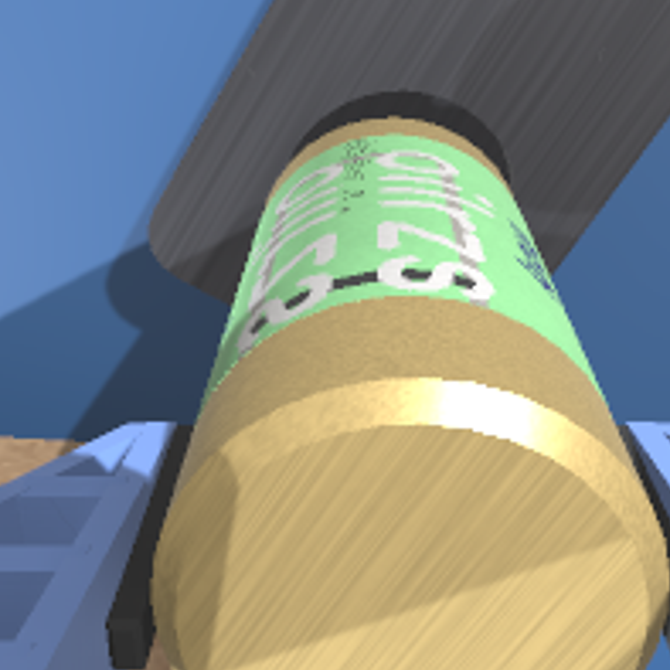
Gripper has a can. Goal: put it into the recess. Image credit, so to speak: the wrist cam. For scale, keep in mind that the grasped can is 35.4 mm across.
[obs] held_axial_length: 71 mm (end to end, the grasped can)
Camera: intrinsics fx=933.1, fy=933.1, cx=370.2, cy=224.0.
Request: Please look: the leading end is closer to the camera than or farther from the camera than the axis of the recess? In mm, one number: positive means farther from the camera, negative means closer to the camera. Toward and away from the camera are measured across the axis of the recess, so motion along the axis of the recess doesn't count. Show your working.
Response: Leading end at (390,239), recess at (398,209)
Gap along the axis ≈ 17.4 mm
Pushed straight in, it lands at (383,199)
Its miss has a component of 12.4 px closer to the camera
Scale that way ≈ 6.06 px/mm
Offset = 12.4 / 6.06 = 2.0 mm
Answer: -2.0

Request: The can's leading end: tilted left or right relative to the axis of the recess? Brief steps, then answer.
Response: Leading end at (390,239)
50 mm back along its center line: (401,445)
If it were straight, that would be at (422,444)
The difference has a component of 21.0 px left
At about 11.39 px/mm, that's 21.0 / 11.39 = 1.8 mm
Its back end leans asin(1.8 / 50) = 2° that way, so its leading end points right
Answer: right

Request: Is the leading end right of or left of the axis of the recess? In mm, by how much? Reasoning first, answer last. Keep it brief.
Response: Leading end at (390,239), recess at (398,209)
Gap along the axis ≈ 17.4 mm
Pushed straight in, it lands at (383,199)
Its miss has a component of 12.6 px left
Scale that way ≈ 6.42 px/mm
Offset = 12.6 / 6.42 = 2.0 mm
Answer: left, 2.0 mm

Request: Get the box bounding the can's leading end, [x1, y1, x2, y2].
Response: [277, 129, 503, 340]

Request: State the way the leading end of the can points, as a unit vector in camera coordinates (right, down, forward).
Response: [0.00, -0.35, 0.94]

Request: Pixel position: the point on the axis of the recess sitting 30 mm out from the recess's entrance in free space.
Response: (413,287)

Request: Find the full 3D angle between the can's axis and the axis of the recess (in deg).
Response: 2 degrees
